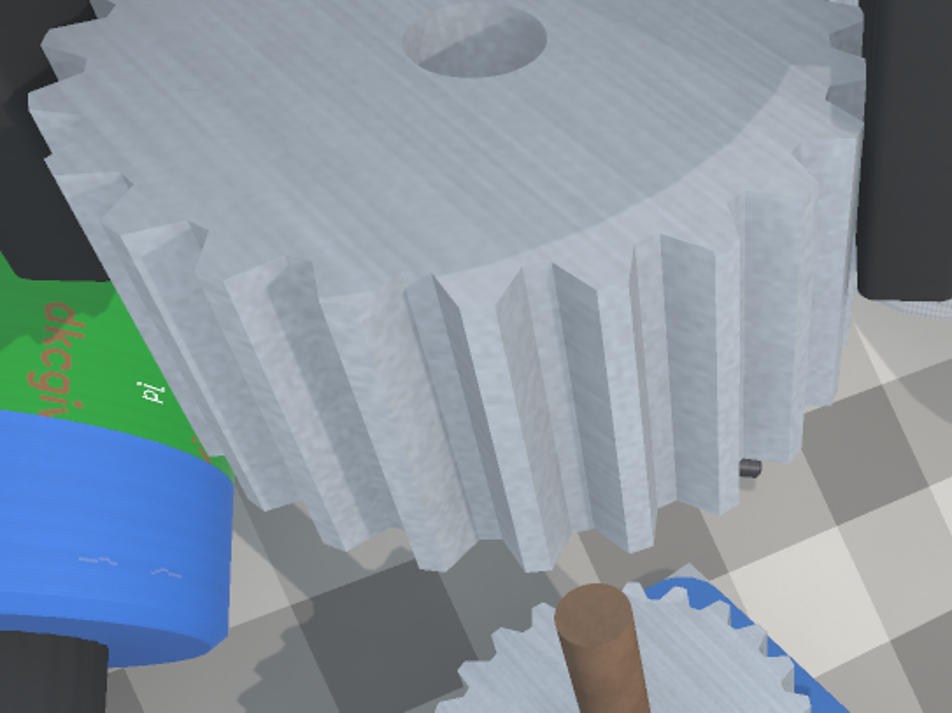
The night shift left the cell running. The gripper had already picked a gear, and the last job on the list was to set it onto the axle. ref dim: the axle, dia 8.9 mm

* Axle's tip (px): (593, 614)
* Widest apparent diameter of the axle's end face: 78 px
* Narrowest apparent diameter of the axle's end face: 62 px
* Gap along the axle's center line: 45.8 mm
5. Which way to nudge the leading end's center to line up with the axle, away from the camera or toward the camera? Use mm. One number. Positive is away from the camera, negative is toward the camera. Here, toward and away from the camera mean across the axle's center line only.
1.8
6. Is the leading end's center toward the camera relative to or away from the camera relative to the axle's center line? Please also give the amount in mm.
Toward, 1.8 mm
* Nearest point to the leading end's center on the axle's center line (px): (520, 302)
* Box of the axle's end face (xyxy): [554, 583, 632, 646]
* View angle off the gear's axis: 50 degrees
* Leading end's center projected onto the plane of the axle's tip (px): (598, 625)
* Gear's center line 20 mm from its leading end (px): (484, 86)
